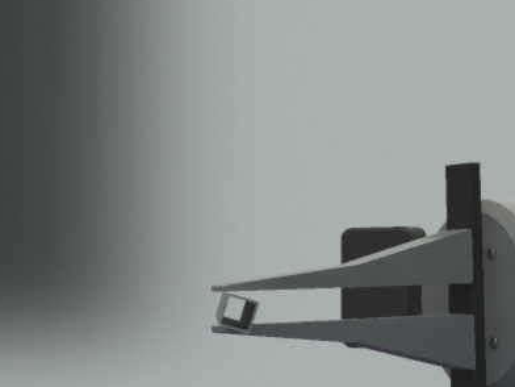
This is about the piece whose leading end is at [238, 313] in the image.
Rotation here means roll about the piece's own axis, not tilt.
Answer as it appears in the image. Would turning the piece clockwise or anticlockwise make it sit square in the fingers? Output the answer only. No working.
Anticlockwise

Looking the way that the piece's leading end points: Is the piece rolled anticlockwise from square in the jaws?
Yes

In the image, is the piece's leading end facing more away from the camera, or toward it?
Toward
